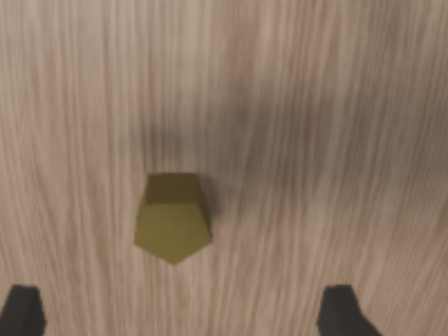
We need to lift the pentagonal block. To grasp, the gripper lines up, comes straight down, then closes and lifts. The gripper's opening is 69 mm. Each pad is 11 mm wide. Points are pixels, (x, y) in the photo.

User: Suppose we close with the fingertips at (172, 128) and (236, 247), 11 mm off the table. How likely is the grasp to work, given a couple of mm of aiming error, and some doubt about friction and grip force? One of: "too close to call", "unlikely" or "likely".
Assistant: too close to call
